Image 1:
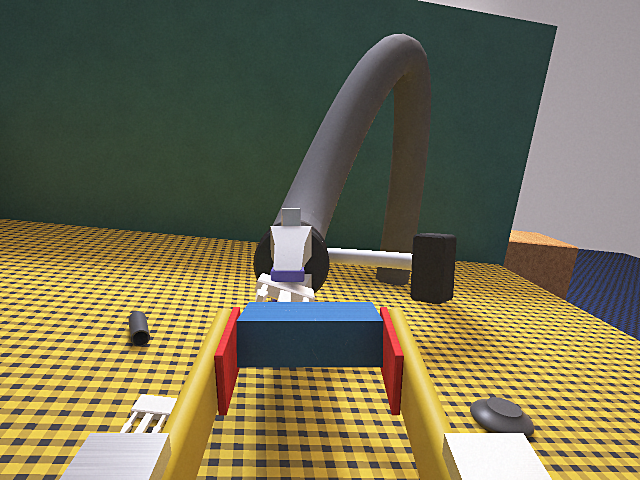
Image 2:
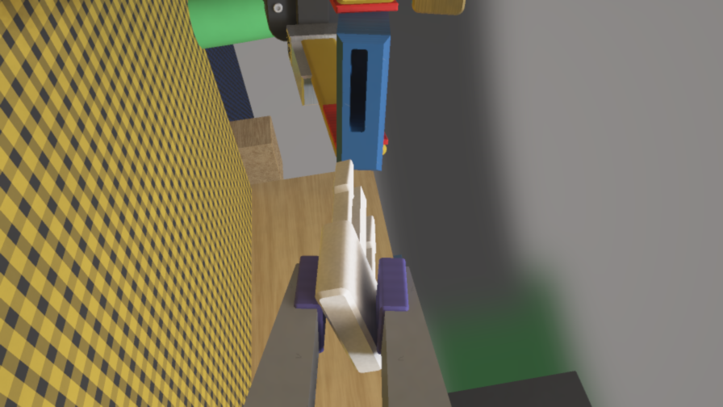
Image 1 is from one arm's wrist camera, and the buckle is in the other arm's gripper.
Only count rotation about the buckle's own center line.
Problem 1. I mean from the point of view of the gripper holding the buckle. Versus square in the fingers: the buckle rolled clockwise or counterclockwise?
Counterclockwise
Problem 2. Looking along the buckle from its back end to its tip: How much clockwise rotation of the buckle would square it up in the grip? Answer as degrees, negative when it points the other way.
18
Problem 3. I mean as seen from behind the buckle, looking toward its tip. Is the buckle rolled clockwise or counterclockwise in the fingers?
Counterclockwise
